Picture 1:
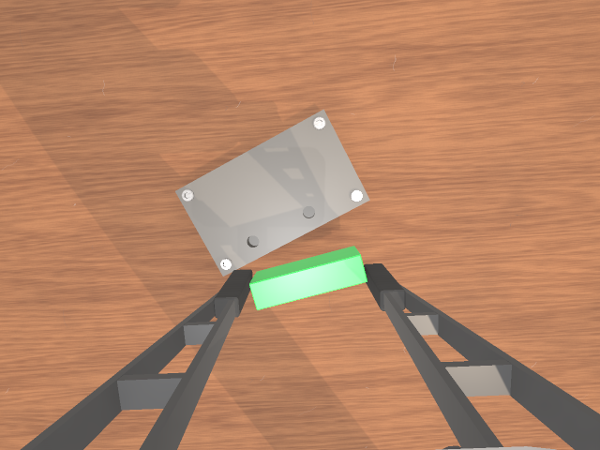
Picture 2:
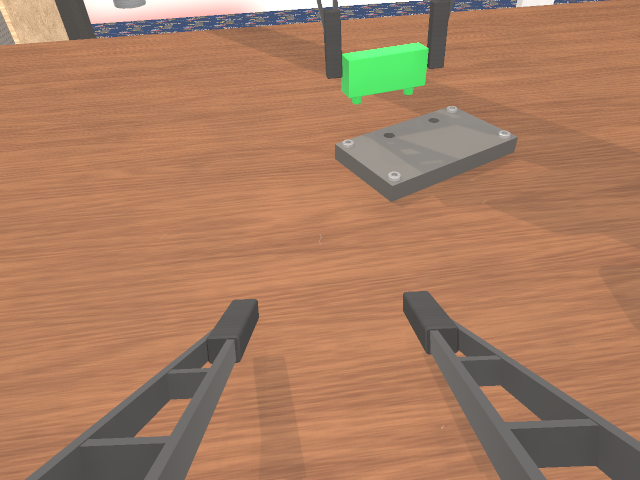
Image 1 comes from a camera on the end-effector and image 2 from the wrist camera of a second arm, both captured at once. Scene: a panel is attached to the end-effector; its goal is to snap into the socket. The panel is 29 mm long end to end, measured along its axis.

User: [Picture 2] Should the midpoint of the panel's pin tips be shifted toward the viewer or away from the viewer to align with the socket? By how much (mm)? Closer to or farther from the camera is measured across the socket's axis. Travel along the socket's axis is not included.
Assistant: Toward, 16 mm
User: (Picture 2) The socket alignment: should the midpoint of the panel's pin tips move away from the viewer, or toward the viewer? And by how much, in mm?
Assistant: Toward, 16 mm
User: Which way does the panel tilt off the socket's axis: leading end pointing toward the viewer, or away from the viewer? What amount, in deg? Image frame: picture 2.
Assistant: 0.0°
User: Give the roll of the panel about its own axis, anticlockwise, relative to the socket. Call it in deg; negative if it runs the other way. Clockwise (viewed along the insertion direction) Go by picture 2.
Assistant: -12.5
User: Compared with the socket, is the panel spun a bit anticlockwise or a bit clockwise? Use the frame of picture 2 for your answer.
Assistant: clockwise
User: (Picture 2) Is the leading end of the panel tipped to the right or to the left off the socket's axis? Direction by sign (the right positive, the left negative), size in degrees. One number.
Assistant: 0.0
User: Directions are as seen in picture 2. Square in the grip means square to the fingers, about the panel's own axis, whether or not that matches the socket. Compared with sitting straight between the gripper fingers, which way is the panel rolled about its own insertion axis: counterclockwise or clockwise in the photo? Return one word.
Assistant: counterclockwise
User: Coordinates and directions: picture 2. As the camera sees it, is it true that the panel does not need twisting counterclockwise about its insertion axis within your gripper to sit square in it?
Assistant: Yes
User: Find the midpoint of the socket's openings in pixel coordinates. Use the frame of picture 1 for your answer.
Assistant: [280, 227]
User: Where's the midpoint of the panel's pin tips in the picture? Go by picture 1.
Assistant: [308, 267]
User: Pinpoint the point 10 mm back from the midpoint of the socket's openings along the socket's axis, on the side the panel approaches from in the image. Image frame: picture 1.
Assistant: [278, 229]
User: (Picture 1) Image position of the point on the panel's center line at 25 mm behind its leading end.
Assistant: [308, 280]
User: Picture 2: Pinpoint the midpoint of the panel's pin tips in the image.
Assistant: [382, 98]
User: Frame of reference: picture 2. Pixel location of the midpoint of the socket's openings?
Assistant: [412, 127]
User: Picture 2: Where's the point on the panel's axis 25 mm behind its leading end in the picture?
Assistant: [384, 57]
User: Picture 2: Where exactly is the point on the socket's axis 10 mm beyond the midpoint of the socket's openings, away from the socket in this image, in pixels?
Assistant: [413, 112]
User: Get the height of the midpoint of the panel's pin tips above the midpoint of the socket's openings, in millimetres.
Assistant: 11 mm
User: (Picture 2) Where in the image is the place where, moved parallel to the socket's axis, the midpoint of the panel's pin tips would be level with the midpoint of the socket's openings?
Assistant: [381, 115]
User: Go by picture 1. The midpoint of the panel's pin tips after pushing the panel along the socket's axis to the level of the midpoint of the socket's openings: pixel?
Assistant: [308, 262]
